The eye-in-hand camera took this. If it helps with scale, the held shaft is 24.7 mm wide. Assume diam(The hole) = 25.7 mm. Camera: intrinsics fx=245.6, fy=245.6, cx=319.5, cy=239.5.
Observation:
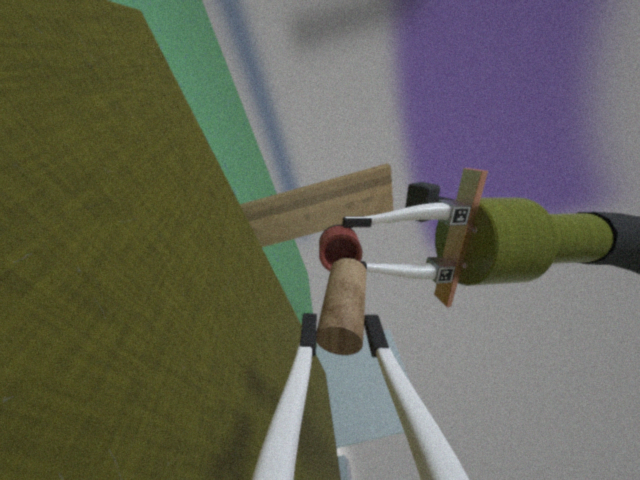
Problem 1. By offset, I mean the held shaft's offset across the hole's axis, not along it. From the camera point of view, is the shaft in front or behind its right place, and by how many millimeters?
Behind, 1.4 mm
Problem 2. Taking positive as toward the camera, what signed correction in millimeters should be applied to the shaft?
+1.4 mm
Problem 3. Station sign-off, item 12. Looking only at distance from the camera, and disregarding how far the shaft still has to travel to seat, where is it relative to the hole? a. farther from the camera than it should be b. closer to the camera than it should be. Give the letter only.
a
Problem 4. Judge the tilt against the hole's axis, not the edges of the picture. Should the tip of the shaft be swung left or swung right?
It should be swung left.
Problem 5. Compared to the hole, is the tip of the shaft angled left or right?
Right.
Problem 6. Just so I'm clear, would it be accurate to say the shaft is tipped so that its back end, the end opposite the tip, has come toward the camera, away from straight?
No
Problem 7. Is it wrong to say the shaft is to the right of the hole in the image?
No
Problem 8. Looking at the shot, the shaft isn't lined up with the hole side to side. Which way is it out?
Right
